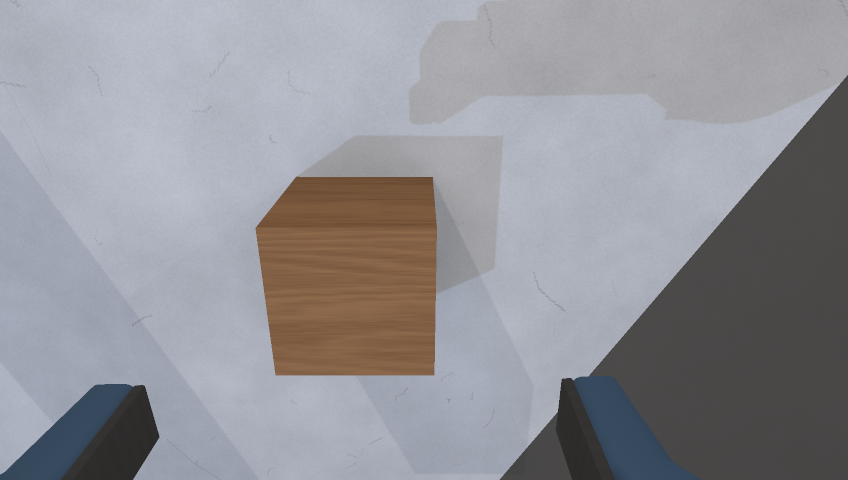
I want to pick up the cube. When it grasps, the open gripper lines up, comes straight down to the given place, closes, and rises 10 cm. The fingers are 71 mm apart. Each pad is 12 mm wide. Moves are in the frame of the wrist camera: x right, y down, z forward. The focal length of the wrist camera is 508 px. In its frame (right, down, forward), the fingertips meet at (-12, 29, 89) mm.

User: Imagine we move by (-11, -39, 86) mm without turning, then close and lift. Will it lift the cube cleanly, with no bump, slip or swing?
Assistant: Yes.
